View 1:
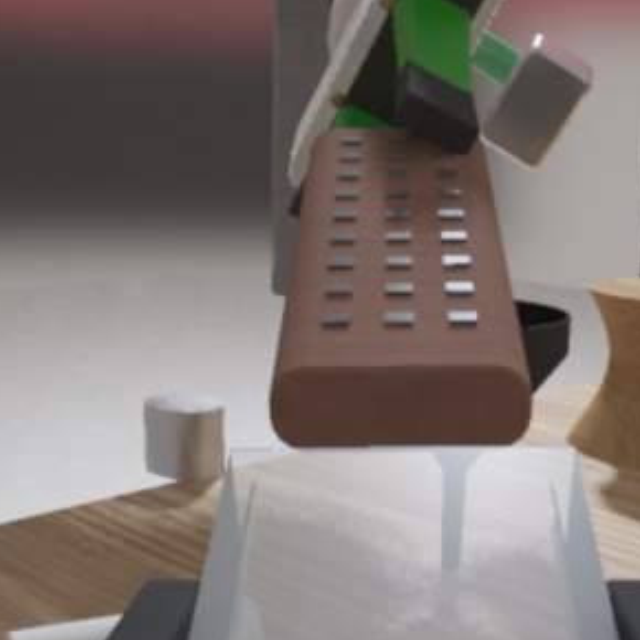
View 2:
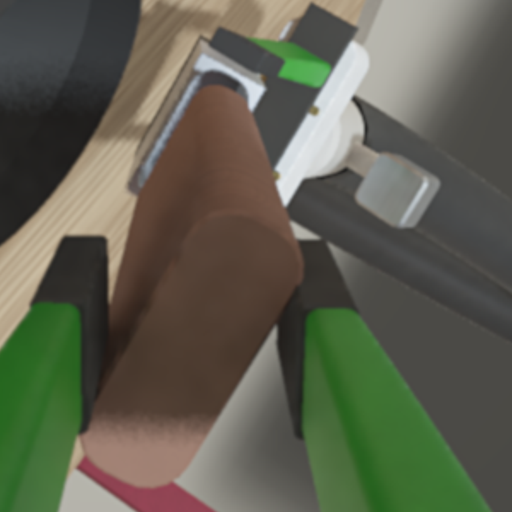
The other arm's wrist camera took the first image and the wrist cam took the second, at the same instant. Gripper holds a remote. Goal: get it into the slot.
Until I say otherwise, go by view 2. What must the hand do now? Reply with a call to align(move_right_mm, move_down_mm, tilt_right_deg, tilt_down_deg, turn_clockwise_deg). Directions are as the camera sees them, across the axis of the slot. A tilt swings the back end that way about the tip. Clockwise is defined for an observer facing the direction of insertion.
align(0.1, -0.2, 0, 0, 0)

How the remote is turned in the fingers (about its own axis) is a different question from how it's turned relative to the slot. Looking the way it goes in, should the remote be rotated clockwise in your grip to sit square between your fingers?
No

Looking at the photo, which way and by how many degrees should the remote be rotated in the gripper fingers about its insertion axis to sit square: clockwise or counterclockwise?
counterclockwise, 29°
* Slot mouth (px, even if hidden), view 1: (402, 507)
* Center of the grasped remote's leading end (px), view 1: (400, 412)
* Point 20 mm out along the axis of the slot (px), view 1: (401, 435)
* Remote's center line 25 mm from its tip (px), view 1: (399, 342)
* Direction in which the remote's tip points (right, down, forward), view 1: [-0.02, 0.56, -0.83]
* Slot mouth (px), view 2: (193, 140)
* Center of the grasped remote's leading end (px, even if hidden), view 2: (192, 160)
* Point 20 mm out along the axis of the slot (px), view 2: (193, 154)
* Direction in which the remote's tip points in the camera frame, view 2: [0.04, -0.18, 0.98]
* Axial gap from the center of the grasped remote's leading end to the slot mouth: 27 mm
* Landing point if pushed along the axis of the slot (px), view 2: (193, 141)
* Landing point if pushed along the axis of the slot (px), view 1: (400, 507)

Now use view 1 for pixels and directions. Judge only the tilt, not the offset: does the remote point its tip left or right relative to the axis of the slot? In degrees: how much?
0°

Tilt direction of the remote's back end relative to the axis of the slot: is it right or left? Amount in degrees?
0°
